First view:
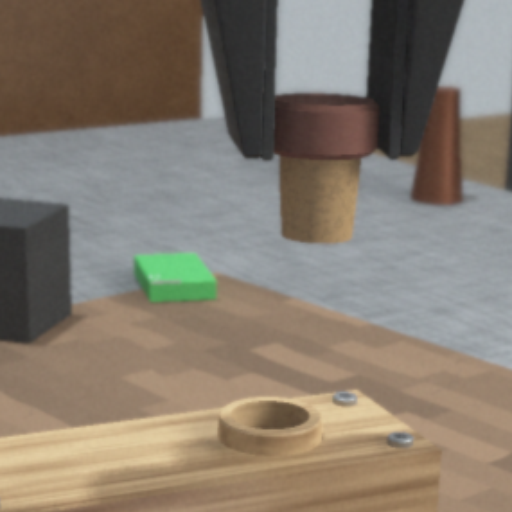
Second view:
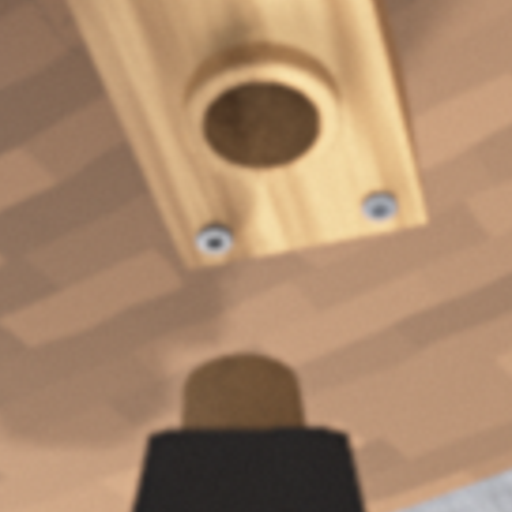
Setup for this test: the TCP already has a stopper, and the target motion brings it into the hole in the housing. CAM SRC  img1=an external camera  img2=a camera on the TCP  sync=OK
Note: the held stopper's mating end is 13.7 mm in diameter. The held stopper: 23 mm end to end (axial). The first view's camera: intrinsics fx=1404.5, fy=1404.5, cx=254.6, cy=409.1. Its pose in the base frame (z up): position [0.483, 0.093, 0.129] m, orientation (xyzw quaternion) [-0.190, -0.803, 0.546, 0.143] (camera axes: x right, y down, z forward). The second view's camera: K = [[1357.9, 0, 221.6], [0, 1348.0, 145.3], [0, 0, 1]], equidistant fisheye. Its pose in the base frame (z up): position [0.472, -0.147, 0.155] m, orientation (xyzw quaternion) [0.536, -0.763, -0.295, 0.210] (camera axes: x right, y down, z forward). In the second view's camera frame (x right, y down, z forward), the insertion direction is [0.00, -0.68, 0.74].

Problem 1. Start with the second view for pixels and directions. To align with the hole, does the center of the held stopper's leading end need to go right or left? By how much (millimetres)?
3 mm right
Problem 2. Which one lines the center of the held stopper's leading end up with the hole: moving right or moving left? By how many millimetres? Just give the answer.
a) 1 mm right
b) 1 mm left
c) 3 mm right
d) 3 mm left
c
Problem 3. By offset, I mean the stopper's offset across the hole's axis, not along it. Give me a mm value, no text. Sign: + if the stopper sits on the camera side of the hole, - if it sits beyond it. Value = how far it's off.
-7
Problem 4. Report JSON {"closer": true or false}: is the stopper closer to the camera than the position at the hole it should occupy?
{"closer": false}
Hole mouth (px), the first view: (270,414)
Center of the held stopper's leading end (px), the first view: (316,235)
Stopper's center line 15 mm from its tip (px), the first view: (320,148)
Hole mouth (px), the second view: (262,126)
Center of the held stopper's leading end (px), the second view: (241,388)
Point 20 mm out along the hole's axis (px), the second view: (266,248)
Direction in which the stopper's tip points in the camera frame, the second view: [-0.04, -0.68, 0.73]
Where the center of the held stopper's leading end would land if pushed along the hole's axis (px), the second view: (237,167)
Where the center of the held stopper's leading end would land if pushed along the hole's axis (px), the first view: (309,419)
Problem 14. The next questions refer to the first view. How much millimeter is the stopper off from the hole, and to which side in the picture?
7 mm to the right
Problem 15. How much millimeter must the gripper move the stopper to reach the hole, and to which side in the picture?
7 mm to the left
